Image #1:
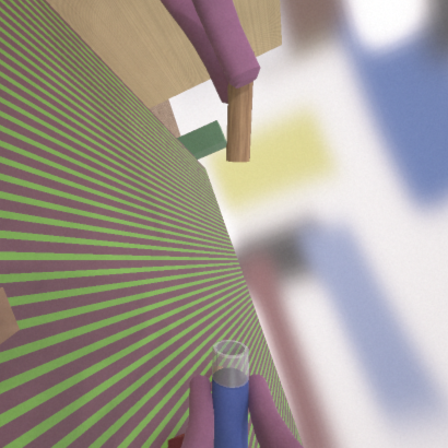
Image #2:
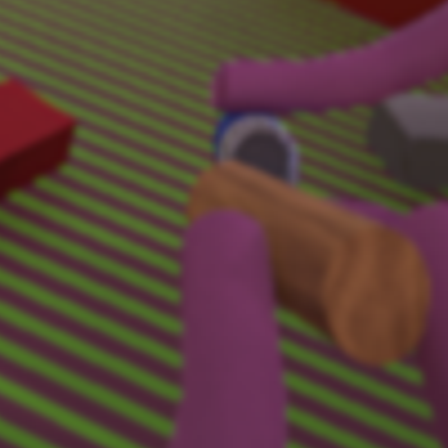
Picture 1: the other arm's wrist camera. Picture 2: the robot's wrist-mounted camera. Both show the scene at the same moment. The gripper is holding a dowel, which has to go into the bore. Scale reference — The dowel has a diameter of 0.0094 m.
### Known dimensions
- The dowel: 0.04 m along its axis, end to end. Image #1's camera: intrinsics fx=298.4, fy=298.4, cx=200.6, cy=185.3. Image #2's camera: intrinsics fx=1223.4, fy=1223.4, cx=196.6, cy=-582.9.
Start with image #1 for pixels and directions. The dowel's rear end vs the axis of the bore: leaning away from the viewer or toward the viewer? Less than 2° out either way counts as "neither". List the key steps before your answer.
Tip at (237, 160)
20 mm back along its center line: (239, 108)
If it were straight, that would be at (238, 111)
The difference has a component of 4.1 px toward the viewer
At about 0.78 px/mm, that's 4.1 / 0.78 = 5.3 mm
Its rear end leans asin(5.3 / 20) = 15° that way, so its tip points away from the viewer
Answer: Toward
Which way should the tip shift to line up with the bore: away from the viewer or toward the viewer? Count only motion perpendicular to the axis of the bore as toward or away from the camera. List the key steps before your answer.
Tip at (237, 160), bore at (230, 347)
Gap along the axis ≈ 68.7 mm
Pushed straight in, it lands at (235, 337)
Its miss has a component of 10.9 px away from the viewer
Scale that way ≈ 1.26 px/mm
Offset = 10.9 / 1.26 = 8.7 mm
Answer: Toward
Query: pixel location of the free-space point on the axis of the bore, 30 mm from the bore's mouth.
(231, 263)
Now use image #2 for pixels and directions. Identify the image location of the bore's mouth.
(261, 167)
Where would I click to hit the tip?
(227, 211)
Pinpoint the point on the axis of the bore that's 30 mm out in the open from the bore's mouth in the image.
(275, 194)
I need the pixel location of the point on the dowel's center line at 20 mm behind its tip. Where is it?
(291, 246)
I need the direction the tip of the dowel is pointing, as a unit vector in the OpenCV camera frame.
[-0.28, 0.40, 0.87]
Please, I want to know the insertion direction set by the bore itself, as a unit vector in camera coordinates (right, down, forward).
[-0.02, 0.43, 0.90]
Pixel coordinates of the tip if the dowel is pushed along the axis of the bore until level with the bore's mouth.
(209, 145)
